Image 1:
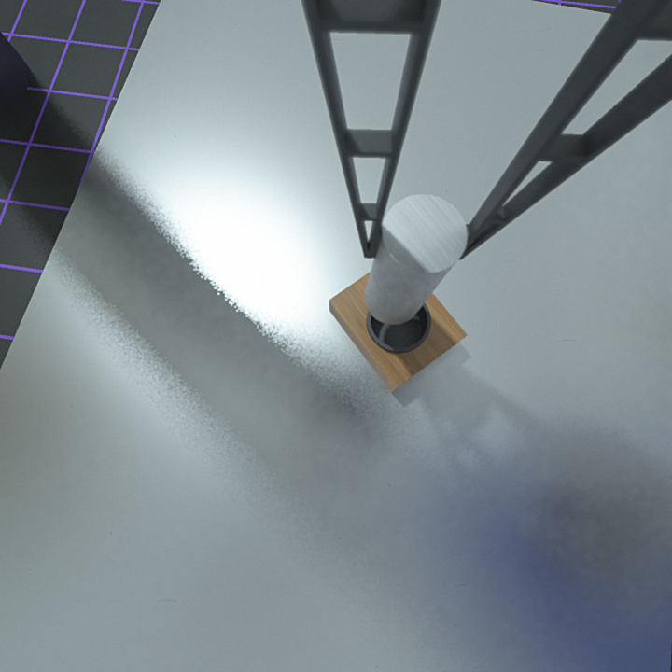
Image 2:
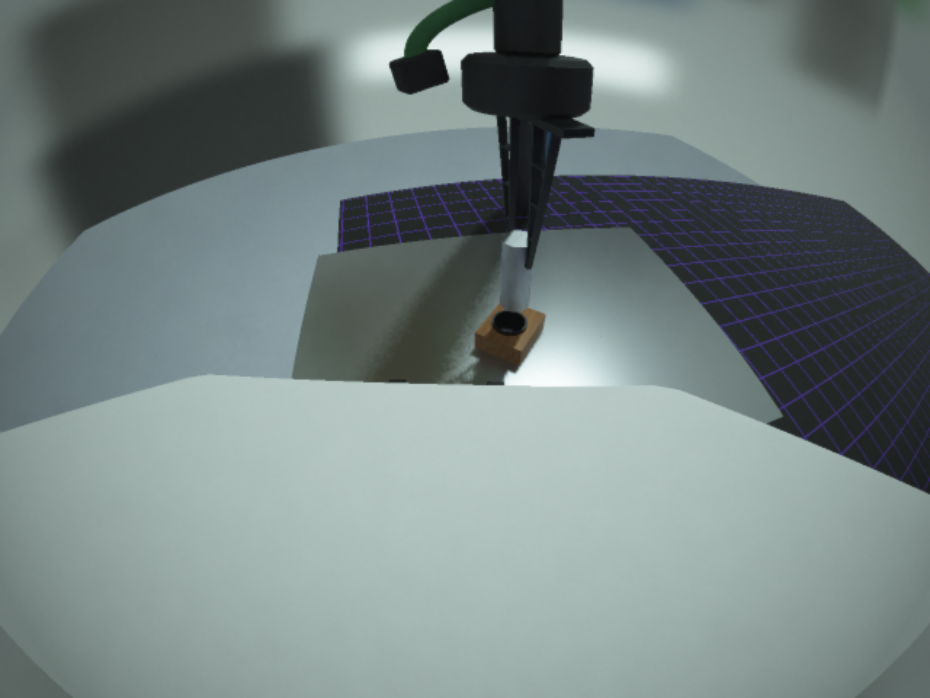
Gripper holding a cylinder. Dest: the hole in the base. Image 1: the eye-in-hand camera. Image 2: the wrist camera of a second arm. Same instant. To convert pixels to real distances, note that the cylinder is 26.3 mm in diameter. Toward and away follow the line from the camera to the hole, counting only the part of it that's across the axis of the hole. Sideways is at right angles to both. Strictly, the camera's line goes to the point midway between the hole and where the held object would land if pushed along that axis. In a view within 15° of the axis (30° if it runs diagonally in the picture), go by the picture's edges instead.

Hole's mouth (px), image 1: (399, 320)
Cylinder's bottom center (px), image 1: (392, 297)
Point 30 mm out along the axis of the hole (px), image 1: (408, 300)
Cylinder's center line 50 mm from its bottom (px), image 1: (414, 254)
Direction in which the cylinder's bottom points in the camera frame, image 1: [-0.01, 0.21, 0.98]
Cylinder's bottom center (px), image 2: (514, 302)
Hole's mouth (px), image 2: (509, 321)
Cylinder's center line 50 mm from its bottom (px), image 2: (517, 255)
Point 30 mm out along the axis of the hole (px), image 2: (512, 295)
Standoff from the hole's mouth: 16.3 mm
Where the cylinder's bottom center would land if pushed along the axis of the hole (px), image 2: (513, 315)
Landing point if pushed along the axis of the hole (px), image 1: (388, 307)
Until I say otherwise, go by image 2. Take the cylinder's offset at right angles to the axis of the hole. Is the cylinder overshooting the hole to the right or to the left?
right
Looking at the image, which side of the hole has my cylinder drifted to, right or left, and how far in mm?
Right, 2.8 mm
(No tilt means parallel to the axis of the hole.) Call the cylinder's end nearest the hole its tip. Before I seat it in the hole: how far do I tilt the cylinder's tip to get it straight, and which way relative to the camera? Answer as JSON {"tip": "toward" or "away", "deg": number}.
{"tip": "toward", "deg": 2}
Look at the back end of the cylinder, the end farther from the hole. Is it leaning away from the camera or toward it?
Toward it
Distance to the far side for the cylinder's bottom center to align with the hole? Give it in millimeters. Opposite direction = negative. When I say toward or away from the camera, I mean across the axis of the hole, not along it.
-7.7
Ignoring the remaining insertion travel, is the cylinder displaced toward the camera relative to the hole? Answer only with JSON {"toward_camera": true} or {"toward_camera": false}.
{"toward_camera": false}
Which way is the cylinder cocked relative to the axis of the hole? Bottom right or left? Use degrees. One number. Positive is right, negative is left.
1
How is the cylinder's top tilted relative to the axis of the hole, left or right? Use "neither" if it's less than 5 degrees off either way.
neither
